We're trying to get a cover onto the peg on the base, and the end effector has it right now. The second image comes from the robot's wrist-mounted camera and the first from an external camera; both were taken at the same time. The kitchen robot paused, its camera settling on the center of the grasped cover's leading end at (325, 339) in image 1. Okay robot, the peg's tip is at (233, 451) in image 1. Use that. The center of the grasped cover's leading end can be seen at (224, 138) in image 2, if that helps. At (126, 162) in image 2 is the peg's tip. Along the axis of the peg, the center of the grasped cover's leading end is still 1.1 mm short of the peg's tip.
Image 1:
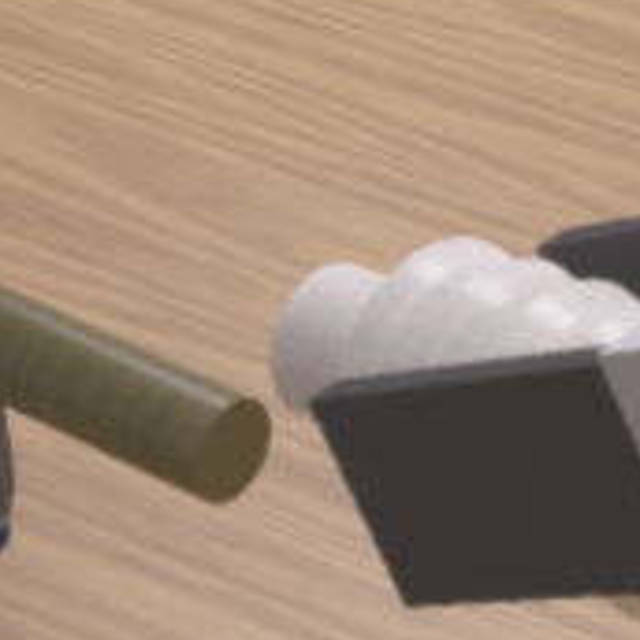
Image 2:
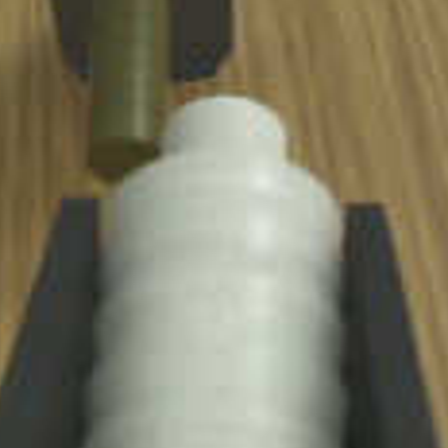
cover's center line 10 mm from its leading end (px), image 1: (394, 365)
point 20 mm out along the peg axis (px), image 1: (381, 520)
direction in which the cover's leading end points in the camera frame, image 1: [-0.76, -0.27, 0.59]
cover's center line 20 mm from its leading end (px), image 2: (221, 258)
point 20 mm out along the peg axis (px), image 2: (122, 286)
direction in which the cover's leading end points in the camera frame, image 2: [0.12, -0.79, 0.60]
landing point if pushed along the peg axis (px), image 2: (224, 132)
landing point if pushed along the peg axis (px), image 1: (317, 336)

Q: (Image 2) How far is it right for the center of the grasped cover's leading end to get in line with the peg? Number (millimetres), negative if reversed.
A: -13.8

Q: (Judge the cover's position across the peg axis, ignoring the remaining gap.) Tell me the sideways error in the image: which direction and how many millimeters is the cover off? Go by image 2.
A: Right, 13.8 mm

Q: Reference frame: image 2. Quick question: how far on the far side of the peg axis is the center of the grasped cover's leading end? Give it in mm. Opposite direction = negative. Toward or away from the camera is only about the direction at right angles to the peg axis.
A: -7.0

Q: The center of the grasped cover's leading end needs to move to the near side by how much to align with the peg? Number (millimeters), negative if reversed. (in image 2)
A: -7.0

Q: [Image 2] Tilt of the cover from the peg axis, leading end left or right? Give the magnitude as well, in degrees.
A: 3 degrees right

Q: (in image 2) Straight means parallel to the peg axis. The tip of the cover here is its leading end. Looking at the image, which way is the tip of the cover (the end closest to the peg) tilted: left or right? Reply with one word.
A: right

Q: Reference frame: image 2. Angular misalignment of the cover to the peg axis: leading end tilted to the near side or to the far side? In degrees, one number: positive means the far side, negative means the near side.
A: 6

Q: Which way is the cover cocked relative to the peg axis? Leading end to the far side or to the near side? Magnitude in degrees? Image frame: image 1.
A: 6 degrees to the far side

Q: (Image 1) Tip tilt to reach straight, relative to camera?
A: 6° toward the camera.
